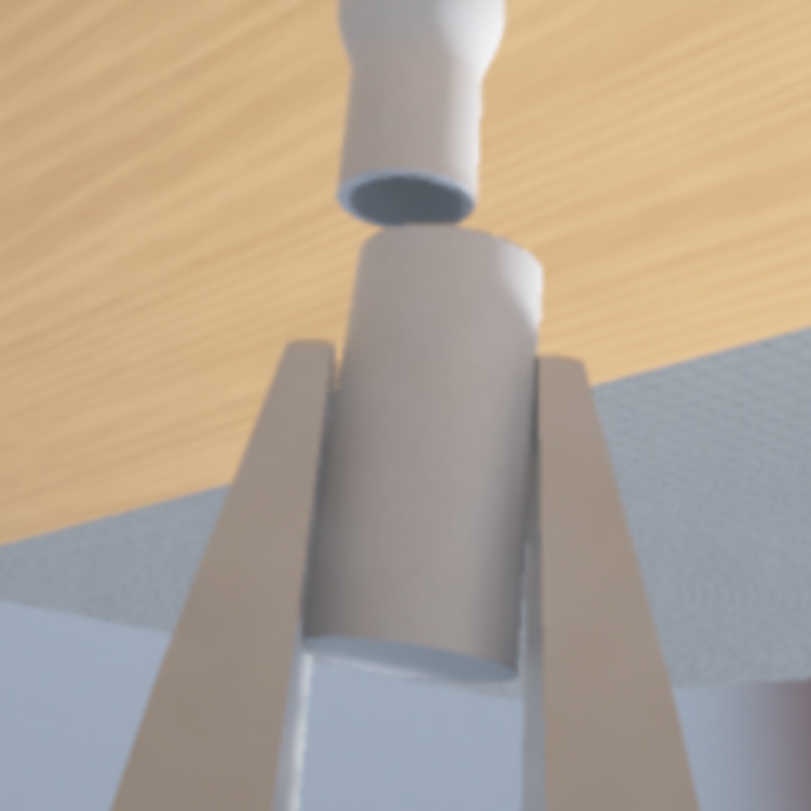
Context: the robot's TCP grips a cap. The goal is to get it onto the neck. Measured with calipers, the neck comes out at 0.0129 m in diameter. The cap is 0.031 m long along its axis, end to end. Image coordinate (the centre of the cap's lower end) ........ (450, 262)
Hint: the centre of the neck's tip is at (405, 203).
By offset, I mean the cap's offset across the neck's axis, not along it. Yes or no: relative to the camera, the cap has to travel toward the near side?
Yes
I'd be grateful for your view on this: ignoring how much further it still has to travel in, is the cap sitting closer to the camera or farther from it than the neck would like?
farther
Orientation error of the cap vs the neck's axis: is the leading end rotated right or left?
right
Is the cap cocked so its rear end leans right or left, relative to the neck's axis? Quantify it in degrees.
left, 3 degrees
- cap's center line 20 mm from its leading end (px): (423, 500)
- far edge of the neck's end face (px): (405, 232)
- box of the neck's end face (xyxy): [336, 170, 475, 232]
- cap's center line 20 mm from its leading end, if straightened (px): (438, 501)
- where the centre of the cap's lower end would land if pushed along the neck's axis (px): (452, 224)
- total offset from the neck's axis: 5.9 mm
